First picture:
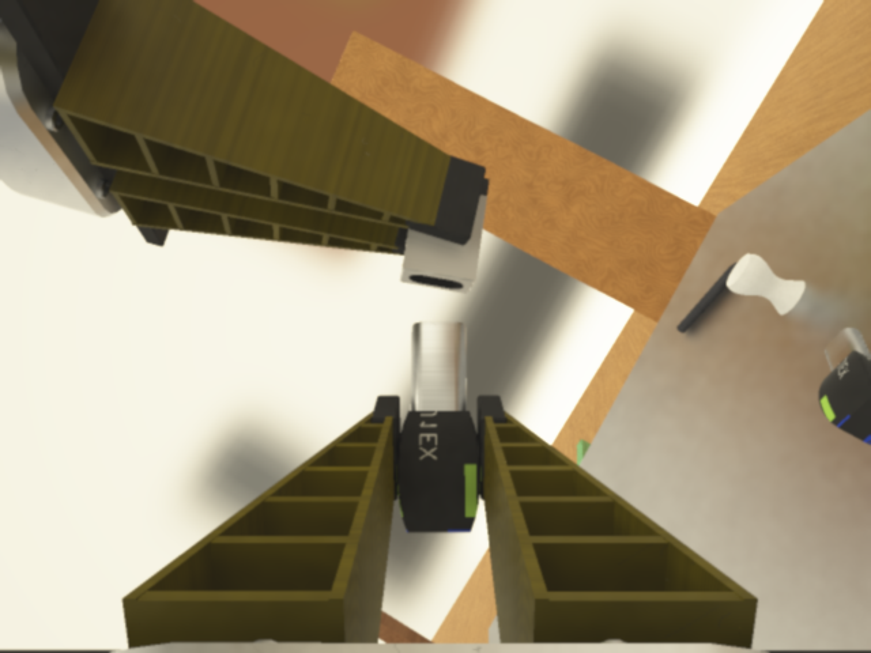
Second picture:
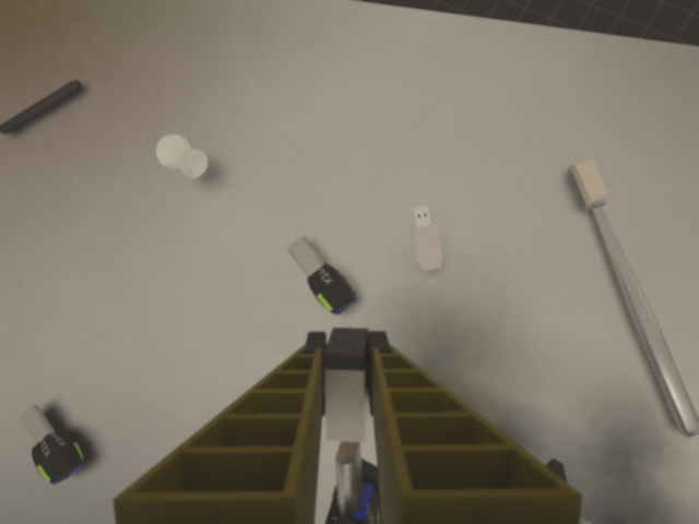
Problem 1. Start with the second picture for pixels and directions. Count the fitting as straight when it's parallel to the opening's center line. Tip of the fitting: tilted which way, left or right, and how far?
2° to the left
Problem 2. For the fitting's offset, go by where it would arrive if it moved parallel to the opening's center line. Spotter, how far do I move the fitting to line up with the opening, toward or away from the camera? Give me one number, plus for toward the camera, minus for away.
+2.3 mm
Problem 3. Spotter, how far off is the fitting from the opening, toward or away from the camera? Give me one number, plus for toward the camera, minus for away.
-2.3 mm
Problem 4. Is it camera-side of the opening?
No.
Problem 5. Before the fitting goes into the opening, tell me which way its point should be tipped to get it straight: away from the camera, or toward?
Away
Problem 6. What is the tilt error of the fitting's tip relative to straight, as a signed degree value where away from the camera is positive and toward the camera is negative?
-8°
